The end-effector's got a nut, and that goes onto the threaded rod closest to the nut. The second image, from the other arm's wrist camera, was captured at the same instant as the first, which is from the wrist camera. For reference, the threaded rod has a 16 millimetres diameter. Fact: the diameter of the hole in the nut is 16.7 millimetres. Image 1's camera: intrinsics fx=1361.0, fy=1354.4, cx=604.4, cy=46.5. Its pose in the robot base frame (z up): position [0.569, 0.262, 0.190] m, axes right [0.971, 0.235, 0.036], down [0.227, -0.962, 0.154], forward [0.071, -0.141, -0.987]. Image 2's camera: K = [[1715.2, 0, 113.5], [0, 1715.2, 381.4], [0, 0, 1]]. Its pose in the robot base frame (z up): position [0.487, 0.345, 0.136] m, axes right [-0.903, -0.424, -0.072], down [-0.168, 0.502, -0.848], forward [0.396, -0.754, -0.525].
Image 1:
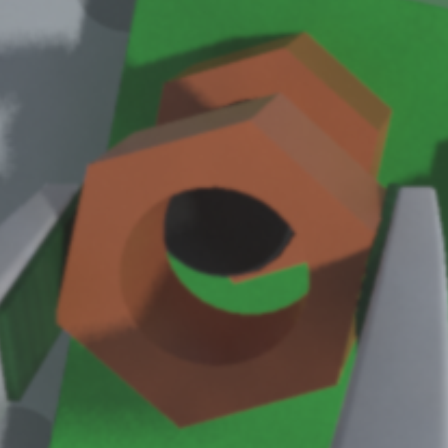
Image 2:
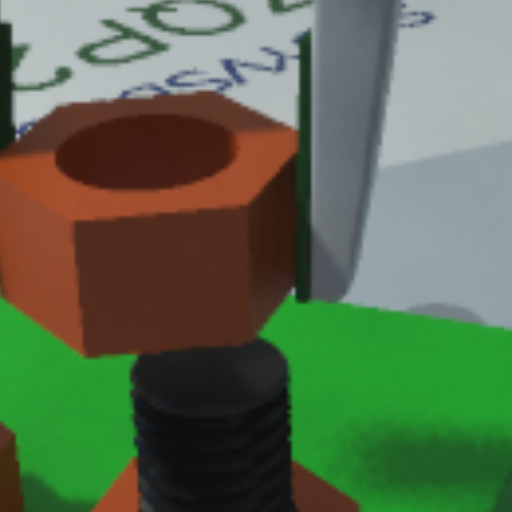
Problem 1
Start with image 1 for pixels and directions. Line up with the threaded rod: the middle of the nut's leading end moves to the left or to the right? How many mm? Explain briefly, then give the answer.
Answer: Leading end at (248, 233), threaded rod at (221, 209)
Gap along the axis ≈ 8.8 mm
Pushed straight on, it lands at (266, 209)
Its miss has a component of 45.1 px to the right
Scale that way ≈ 9.57 px/mm
Offset = 45.1 / 9.57 = 4.7 mm
=> 4.7 mm left
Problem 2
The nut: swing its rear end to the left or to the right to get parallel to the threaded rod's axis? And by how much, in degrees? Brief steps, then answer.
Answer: Leading end at (248, 233)
10 mm back along its center line: (224, 264)
If it were straight, that would be at (224, 264)
The difference has a component of 0.0 px to the left
At about 10.99 px/mm, that's 0.0 / 10.99 = 0.0 mm
Its rear end leans asin(0.0 / 10) = 0° that way
=> 0 degrees
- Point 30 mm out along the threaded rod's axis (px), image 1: (134, 306)
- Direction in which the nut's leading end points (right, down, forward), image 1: [-0.04, -0.15, 0.99]
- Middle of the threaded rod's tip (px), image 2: (209, 365)
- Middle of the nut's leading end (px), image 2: (155, 283)
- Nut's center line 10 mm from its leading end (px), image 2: (149, 187)
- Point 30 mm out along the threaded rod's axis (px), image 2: (194, 72)
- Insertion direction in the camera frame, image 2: [0.07, 0.85, 0.52]
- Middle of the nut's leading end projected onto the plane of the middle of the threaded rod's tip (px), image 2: (161, 363)
